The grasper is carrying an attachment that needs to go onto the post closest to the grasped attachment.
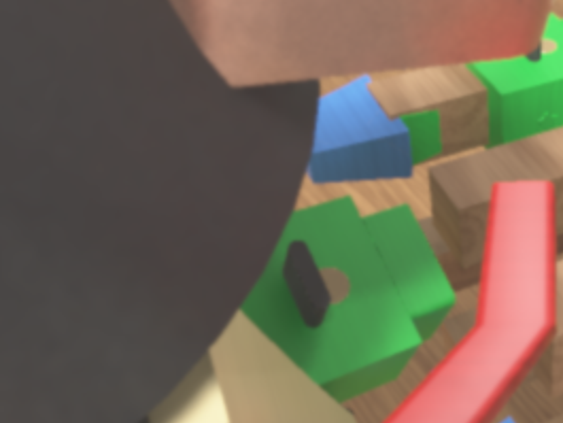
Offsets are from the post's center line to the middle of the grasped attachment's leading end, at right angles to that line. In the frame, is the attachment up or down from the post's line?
It's down from the line in the frame.
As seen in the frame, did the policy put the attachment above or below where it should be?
Below
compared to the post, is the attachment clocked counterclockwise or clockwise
clockwise
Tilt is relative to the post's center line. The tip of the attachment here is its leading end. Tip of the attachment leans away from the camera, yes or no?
Yes
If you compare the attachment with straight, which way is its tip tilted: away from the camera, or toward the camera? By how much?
Away from the camera, 8 degrees
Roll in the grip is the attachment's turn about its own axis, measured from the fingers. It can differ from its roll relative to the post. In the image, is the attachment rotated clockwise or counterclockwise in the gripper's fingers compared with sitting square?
clockwise
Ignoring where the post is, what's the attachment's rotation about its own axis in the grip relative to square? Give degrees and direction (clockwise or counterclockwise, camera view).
12° clockwise
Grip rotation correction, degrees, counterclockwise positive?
+12°
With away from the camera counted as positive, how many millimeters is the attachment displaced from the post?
-3.1 mm
